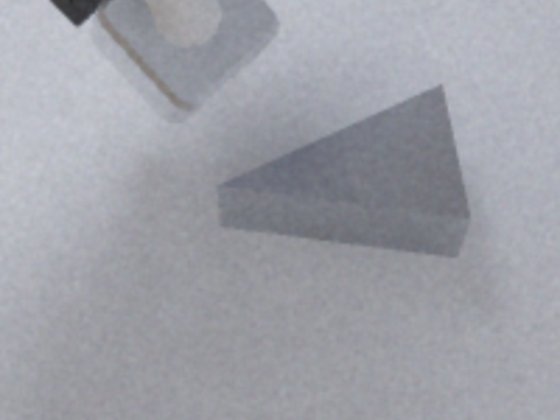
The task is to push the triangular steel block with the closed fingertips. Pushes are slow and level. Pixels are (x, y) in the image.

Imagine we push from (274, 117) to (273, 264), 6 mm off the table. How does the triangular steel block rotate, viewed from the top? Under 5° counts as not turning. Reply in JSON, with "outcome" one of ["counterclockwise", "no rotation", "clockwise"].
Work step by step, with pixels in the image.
In the image, it goes mostly down.
The center of mass is at (373, 183). Projected to the push's height, it's at (371, 197).
The push's line passes left of the center of mass.
Pushing down, left of the center of mass, turns it counterclockwise.
Answer: {"outcome": "counterclockwise"}
